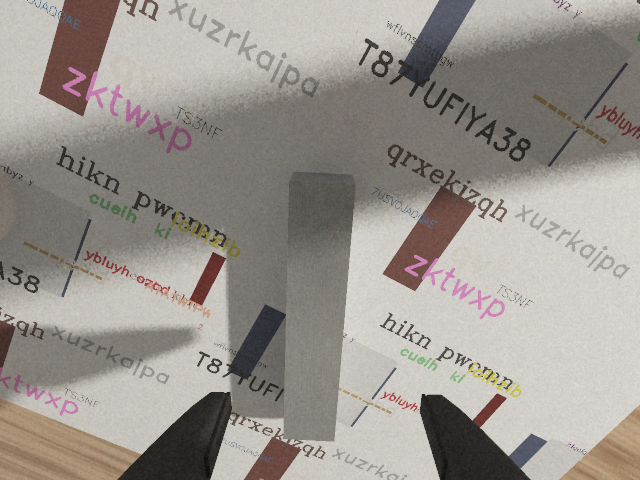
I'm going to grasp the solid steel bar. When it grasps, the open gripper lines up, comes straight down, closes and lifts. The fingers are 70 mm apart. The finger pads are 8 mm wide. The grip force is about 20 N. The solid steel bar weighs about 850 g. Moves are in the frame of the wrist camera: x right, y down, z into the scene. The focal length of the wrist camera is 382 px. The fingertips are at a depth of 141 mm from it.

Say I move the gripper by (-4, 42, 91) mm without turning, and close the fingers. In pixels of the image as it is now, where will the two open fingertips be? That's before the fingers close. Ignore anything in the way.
(259, 406) and (373, 408)

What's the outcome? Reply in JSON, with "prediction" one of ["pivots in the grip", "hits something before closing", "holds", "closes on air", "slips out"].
{"prediction": "pivots in the grip"}

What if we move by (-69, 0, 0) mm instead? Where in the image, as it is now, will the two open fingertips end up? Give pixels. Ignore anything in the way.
(45, 400) and (232, 402)

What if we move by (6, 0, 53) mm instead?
(266, 356) and (404, 358)

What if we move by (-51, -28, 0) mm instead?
(94, 324) and (281, 325)

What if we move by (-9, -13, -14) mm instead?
(193, 378) and (404, 380)

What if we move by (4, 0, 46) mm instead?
(260, 361) and (403, 362)

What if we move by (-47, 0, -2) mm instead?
(102, 403) and (293, 405)

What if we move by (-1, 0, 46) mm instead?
(251, 361) and (393, 362)

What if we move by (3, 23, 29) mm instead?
(254, 424) and (411, 426)
